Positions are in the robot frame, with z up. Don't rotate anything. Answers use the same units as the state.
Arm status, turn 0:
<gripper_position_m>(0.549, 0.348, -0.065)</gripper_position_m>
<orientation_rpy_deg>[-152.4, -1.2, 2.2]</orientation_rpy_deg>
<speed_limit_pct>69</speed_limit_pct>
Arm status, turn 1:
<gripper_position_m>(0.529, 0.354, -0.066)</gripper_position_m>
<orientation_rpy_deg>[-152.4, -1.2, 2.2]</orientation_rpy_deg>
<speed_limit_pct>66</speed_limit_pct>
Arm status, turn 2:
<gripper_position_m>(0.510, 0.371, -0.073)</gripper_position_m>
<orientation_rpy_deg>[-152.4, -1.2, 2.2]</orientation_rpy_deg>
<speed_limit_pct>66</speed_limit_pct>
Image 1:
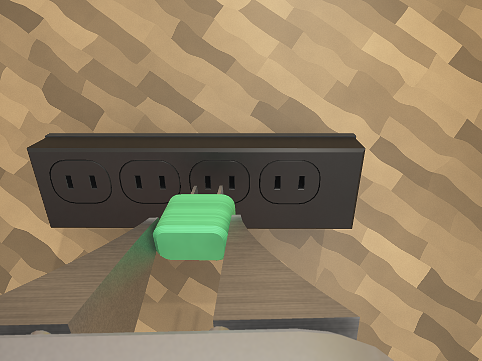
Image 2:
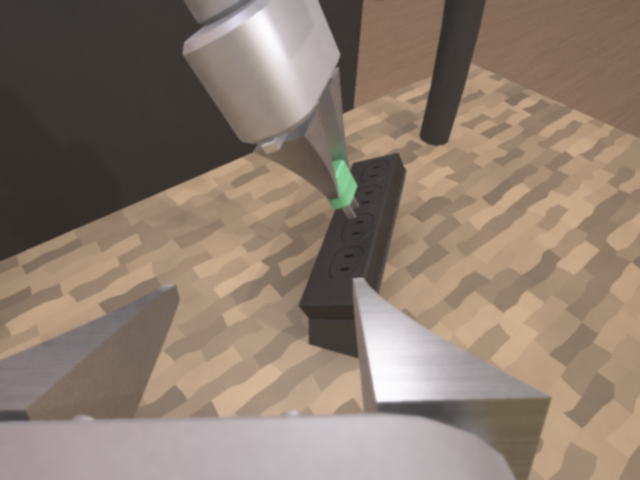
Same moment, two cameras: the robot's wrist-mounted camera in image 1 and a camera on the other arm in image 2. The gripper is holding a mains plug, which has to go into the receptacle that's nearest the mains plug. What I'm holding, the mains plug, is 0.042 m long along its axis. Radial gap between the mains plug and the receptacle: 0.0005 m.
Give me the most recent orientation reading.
[-152.4, -1.2, 2.2]
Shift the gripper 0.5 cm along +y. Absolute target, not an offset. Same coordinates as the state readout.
(0.510, 0.376, -0.073)
